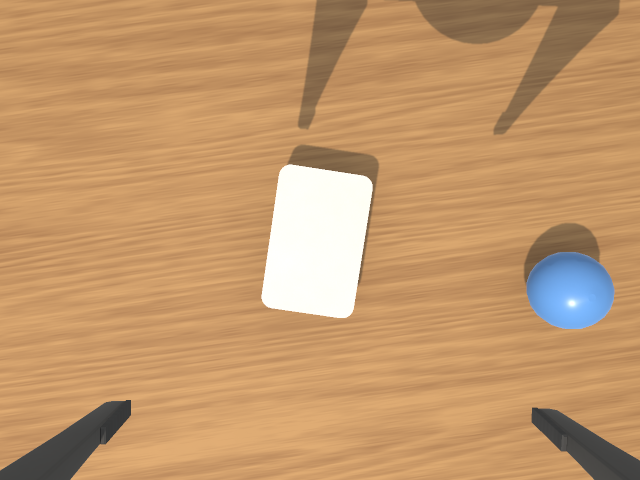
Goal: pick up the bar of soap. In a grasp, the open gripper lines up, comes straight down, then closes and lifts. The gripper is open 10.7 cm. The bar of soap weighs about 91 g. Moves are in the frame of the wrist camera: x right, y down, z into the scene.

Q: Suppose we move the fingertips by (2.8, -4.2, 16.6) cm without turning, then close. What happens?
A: A finger hits the bar of soap on the way in.
